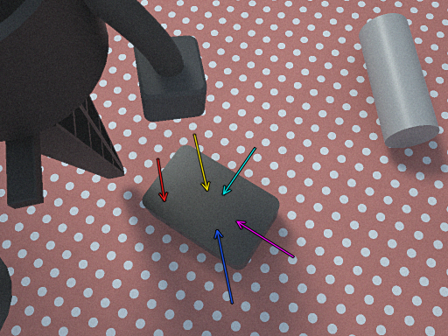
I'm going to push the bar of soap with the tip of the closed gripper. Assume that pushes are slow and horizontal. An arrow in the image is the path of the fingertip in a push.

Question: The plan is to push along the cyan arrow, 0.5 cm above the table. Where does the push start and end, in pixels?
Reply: From (254, 148) to (223, 193)

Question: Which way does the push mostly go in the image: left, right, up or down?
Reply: down

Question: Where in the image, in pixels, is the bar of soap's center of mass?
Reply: (212, 206)

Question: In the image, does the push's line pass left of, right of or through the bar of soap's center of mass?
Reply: Through it

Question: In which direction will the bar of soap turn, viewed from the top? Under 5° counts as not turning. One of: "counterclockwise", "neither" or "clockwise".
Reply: neither
